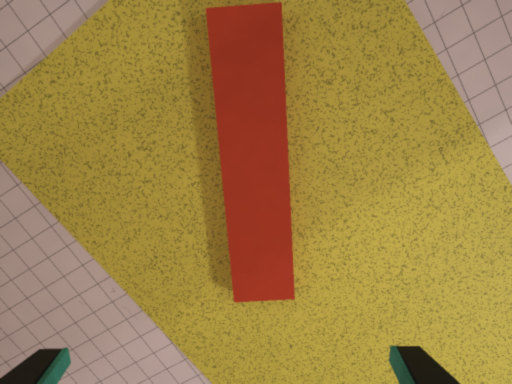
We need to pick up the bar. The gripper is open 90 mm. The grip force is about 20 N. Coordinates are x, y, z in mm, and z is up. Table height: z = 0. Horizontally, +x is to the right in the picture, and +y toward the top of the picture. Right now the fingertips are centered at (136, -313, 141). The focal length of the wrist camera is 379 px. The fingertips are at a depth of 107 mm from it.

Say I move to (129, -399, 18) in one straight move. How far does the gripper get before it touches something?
All the way

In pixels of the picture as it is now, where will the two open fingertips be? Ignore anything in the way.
(167, 333) and (304, 332)

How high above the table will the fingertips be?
18 mm
